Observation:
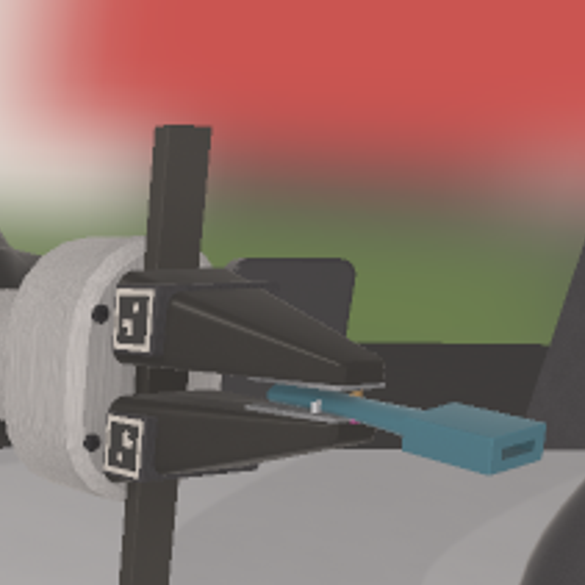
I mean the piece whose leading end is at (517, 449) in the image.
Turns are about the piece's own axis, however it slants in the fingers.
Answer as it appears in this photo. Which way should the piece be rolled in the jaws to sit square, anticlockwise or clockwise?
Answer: Clockwise
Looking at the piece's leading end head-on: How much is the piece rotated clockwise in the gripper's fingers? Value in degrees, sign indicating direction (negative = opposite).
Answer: -10
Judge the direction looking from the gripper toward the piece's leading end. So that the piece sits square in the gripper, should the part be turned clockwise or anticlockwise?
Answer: Anticlockwise
